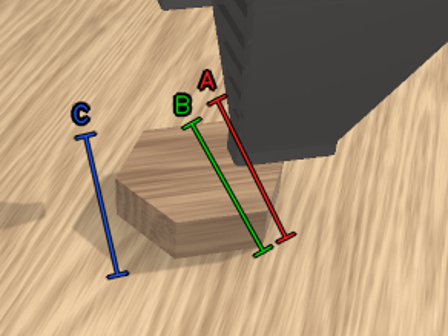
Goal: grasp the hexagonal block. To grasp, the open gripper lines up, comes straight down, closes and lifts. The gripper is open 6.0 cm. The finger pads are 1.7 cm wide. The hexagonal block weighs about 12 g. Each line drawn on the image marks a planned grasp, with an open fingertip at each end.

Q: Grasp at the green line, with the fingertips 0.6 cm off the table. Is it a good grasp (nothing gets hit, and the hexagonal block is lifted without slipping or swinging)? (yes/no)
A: yes
